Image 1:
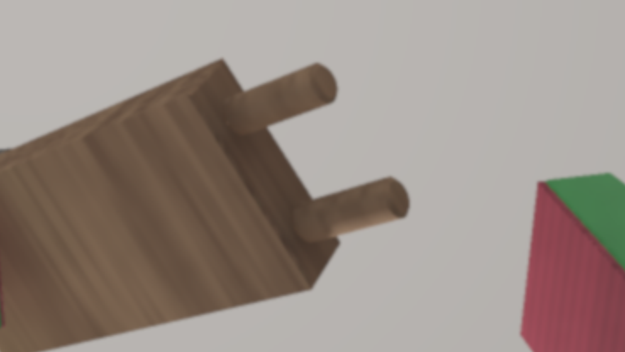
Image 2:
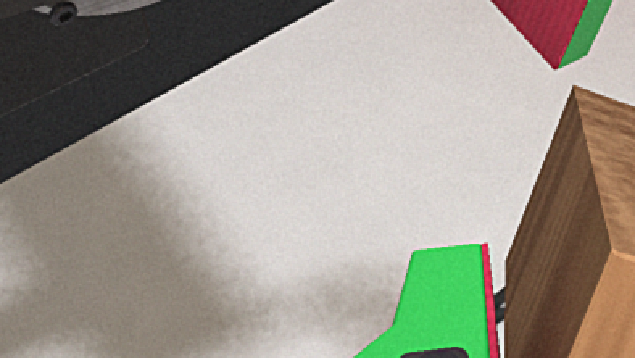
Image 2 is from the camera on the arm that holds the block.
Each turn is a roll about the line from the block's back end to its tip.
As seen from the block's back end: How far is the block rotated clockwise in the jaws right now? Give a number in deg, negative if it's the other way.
25.8
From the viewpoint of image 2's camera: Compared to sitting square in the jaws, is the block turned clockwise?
Yes
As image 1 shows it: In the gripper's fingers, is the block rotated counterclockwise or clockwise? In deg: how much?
25.8° counterclockwise
